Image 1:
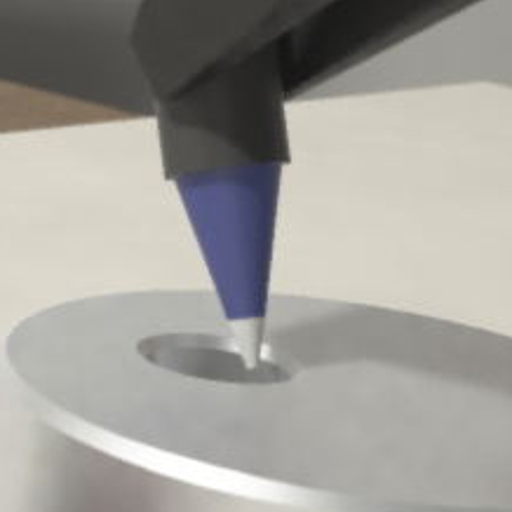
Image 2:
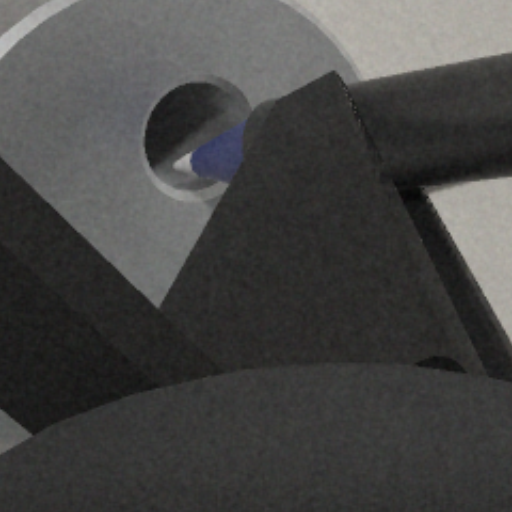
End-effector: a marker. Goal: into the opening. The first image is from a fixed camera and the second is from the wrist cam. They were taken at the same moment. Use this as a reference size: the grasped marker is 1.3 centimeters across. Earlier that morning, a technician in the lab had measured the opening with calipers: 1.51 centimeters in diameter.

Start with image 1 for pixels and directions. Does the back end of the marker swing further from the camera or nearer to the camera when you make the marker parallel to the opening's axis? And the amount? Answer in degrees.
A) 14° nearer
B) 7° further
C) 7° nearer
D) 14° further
A

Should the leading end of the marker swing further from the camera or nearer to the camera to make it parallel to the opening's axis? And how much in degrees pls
14° further

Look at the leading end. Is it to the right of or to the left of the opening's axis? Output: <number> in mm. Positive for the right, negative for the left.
+3.5

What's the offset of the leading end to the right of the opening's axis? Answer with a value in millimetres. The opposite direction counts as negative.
+3.5

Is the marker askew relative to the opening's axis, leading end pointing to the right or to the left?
Right

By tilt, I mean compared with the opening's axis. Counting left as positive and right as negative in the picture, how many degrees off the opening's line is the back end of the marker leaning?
16°

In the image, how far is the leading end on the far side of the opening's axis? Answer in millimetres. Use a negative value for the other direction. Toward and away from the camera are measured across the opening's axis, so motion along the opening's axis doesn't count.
-3.4

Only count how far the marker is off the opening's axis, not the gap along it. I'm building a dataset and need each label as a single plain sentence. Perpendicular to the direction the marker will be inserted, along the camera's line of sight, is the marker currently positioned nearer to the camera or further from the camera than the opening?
It is positioned nearer to the camera.
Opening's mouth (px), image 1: (220, 357)
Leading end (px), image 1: (252, 367)
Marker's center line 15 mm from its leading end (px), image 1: (234, 221)
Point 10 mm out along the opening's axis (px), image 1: (233, 264)
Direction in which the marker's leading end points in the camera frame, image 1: [0.13, 0.99, 0.03]
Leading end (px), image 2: (177, 166)
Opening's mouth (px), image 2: (199, 138)
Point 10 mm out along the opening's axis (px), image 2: (235, 152)
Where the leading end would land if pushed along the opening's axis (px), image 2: (176, 165)
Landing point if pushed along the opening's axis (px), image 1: (252, 371)

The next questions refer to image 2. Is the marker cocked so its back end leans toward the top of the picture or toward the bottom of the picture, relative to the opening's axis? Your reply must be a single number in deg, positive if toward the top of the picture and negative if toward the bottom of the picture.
+20

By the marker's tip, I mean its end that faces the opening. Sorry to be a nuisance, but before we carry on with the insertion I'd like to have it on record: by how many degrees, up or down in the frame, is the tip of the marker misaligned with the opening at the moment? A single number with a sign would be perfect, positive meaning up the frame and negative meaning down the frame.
-20°
